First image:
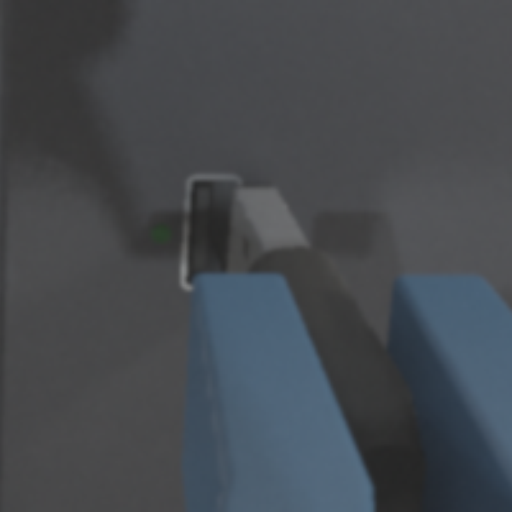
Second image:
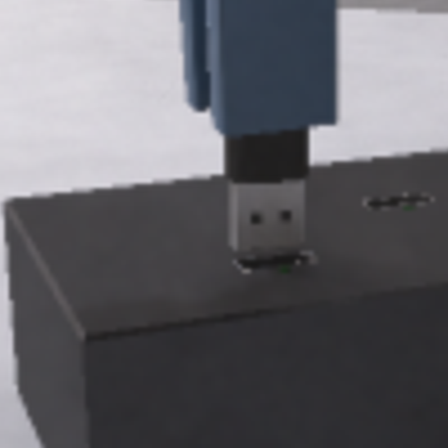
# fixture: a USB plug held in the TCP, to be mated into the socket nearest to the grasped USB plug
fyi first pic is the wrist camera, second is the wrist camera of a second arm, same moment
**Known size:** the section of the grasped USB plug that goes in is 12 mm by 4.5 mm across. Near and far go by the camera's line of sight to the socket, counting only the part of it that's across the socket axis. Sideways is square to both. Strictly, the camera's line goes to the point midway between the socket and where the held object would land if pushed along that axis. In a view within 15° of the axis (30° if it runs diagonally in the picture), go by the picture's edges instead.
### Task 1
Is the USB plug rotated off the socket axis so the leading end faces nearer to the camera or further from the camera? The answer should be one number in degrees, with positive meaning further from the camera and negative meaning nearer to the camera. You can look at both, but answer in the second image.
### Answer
-4.5

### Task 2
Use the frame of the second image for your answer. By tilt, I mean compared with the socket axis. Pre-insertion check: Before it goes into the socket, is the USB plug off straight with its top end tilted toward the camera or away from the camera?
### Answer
Its top end is tilted 4.5° away from the camera.

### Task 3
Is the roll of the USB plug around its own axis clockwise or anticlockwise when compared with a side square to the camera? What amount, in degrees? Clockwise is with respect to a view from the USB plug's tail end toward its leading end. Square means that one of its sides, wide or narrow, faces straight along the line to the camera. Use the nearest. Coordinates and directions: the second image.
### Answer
Unclear from this view: somewhere between 9.0 degrees clockwise and 21.0 degrees anticlockwise. A closer look or another angle would help.

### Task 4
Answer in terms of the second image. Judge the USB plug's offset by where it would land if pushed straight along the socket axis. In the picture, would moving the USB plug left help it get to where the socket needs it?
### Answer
No

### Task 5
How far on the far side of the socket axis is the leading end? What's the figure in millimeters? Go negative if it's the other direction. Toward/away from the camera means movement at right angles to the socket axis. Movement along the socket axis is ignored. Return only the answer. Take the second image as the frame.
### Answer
3.5
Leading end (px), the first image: (249, 238)
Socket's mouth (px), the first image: (211, 232)
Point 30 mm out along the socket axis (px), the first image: (279, 416)
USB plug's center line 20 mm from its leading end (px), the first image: (313, 361)
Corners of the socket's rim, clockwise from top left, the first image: (190, 178), (238, 178), (231, 286), (184, 286)
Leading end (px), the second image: (267, 246)
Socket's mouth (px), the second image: (275, 261)
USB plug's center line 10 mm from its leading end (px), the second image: (267, 189)
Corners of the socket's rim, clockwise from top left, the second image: (236, 261), (306, 252), (315, 260), (244, 270)
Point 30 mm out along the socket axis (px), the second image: (270, 90)
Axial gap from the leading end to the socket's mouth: 1.5 mm
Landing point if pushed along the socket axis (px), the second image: (267, 254)
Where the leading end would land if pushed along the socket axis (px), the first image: (246, 230)

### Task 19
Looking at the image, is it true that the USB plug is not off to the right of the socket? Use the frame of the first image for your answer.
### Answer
No

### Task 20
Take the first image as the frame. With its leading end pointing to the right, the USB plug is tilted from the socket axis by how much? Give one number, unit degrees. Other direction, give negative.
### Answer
-2.6

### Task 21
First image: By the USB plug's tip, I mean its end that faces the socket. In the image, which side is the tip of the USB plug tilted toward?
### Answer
Left
